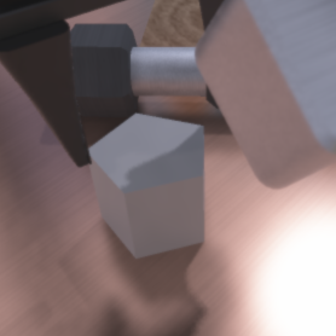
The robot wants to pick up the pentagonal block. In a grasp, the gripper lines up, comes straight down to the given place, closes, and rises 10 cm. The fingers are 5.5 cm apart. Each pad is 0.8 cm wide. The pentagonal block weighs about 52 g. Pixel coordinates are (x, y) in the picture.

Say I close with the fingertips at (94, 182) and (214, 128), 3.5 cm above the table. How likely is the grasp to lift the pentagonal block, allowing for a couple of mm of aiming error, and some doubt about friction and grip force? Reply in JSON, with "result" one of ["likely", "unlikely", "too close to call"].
{"result": "too close to call"}
